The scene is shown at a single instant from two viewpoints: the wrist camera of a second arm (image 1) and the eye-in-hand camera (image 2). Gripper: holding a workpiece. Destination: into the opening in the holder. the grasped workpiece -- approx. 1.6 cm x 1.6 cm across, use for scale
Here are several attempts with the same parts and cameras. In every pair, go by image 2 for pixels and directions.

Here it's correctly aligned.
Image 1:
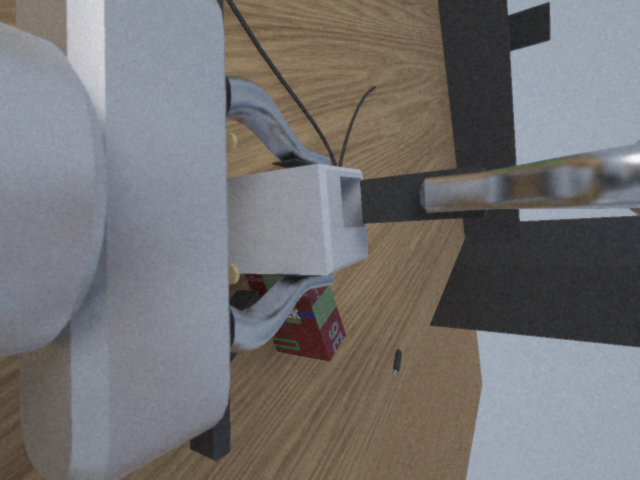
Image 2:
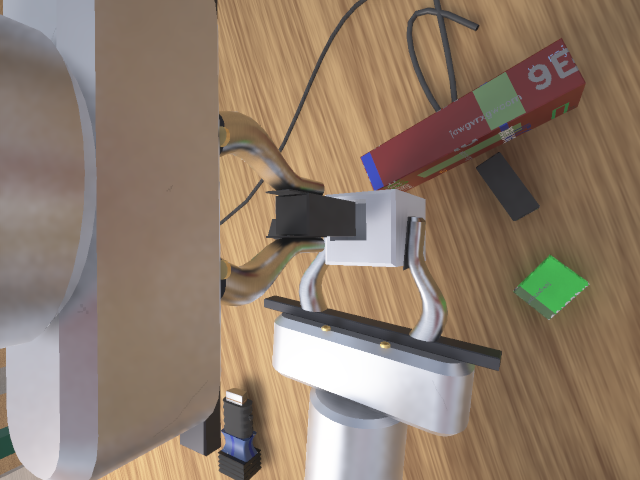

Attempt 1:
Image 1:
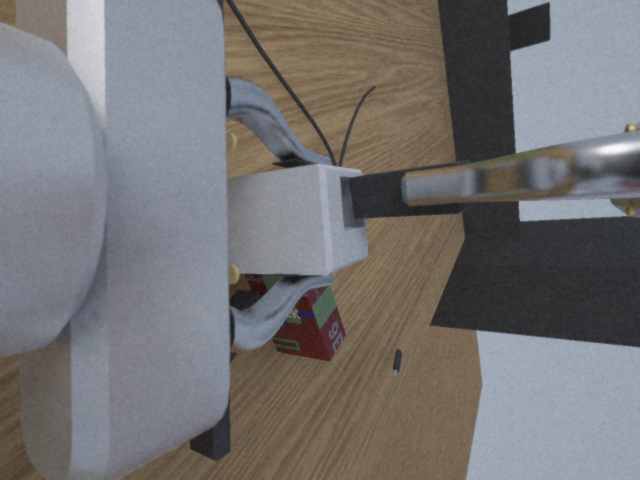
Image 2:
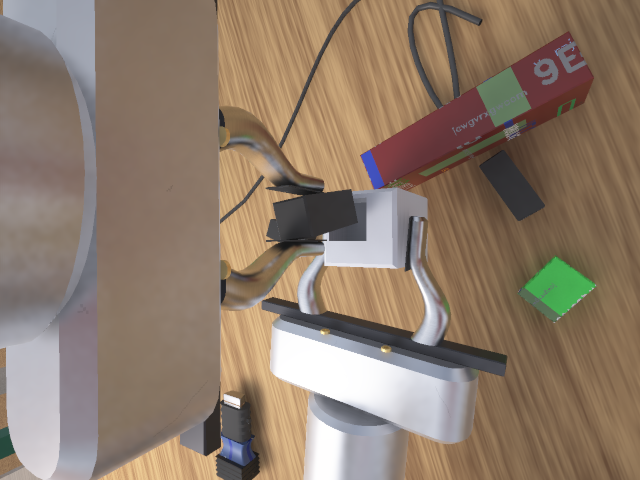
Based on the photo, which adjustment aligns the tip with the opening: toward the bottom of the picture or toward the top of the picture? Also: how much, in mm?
Down, 5.0 mm

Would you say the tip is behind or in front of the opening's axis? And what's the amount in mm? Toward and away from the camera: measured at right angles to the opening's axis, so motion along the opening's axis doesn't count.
Behind, 3.5 mm

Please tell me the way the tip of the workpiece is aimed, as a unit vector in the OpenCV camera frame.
[0.51, -0.18, 0.84]

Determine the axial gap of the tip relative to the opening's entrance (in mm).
1.5 mm
